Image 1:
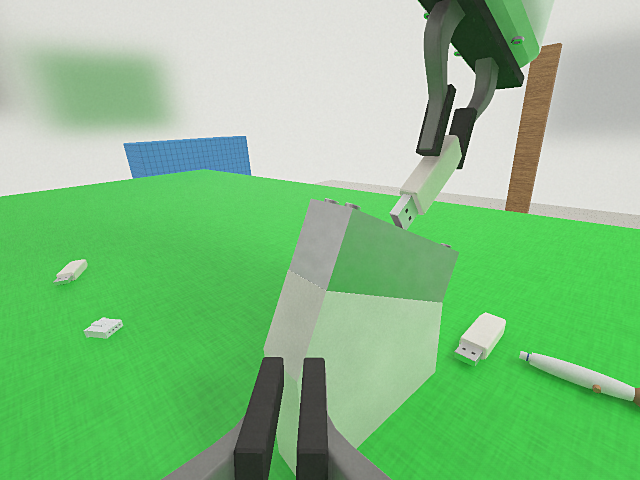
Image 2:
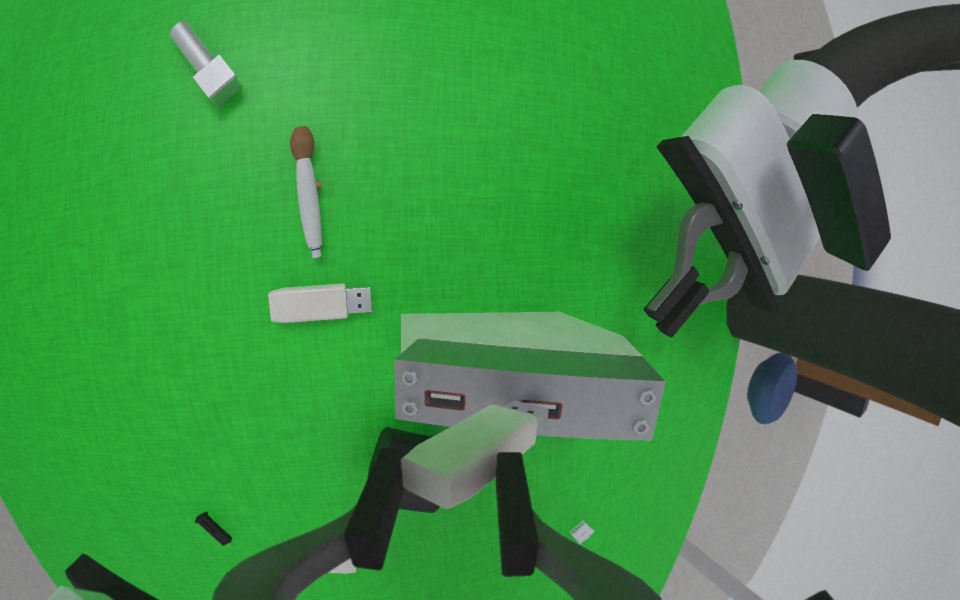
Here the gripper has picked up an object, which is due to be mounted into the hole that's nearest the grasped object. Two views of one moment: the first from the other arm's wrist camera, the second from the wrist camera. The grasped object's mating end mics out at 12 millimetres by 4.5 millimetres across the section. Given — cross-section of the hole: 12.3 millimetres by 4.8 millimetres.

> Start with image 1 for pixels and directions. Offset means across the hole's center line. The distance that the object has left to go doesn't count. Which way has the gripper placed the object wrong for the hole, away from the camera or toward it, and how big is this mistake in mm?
Away from the camera, 2 mm.
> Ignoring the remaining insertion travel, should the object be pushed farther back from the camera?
No.
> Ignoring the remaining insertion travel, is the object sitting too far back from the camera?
Yes.
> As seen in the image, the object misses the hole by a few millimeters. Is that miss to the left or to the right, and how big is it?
To the right, 2 mm
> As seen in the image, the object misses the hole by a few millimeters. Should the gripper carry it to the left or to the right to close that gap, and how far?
To the left, 2 mm
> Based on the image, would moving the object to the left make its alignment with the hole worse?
No
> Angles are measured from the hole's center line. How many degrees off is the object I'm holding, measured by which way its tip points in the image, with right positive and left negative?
-16°
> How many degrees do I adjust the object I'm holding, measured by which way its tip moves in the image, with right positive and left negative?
16°
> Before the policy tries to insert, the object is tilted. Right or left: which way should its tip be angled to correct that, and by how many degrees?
Right, 16 degrees
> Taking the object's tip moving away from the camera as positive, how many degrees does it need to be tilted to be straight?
22°
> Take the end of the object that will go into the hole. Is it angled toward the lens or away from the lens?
Toward the lens
